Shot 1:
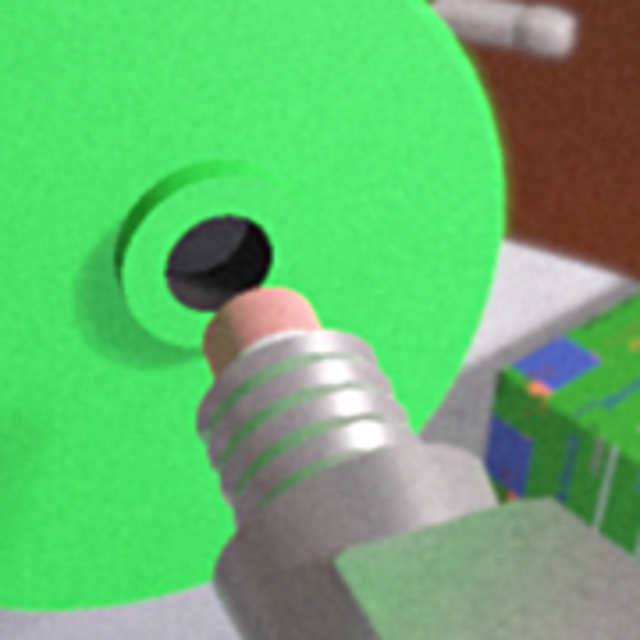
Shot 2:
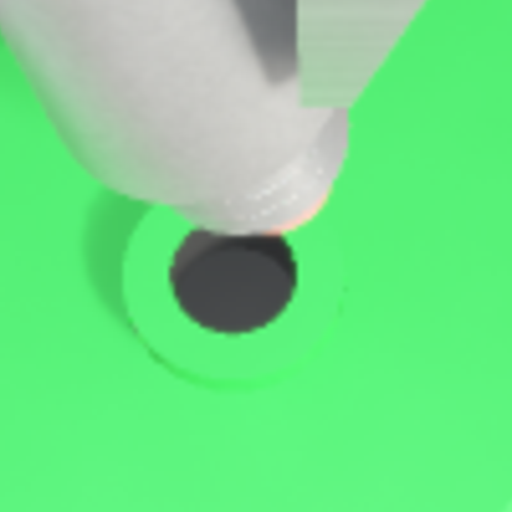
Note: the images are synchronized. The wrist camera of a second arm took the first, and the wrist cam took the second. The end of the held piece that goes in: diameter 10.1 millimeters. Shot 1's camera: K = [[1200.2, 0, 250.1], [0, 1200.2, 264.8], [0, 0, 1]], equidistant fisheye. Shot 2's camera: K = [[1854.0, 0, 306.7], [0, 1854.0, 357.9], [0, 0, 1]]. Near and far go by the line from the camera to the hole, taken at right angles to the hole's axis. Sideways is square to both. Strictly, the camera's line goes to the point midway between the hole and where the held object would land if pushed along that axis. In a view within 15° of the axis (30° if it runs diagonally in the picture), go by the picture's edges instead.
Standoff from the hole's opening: 17 mm
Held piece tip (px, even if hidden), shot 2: (273, 178)
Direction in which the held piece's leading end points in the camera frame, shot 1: [-0.33, -0.68, 0.65]

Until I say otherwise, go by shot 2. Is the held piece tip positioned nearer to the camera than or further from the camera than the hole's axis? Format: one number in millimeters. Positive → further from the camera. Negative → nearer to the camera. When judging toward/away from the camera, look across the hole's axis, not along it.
2

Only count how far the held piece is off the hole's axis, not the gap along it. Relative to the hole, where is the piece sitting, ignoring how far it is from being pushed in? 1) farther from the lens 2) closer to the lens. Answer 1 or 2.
1
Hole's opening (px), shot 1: (219, 264)
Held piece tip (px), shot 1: (254, 327)
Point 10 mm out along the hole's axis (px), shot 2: (229, 231)
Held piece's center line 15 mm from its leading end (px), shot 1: (317, 462)
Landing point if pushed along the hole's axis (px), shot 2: (277, 253)
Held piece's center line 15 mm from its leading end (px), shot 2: (224, 100)
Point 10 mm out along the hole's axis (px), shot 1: (252, 319)

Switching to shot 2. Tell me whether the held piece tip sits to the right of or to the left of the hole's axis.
Right

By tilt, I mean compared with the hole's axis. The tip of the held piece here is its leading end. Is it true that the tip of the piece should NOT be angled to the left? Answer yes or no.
no

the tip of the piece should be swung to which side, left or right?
left
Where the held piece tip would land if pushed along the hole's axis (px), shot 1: (199, 234)
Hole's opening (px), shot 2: (233, 274)
